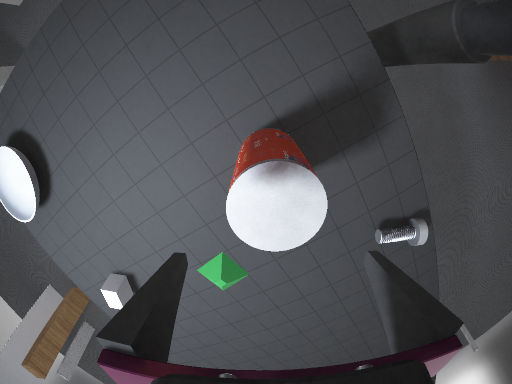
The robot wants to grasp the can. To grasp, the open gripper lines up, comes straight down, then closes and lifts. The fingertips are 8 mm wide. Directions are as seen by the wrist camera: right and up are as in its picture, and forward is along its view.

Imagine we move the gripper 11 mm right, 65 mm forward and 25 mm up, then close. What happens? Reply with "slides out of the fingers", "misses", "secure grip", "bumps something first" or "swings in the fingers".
secure grip
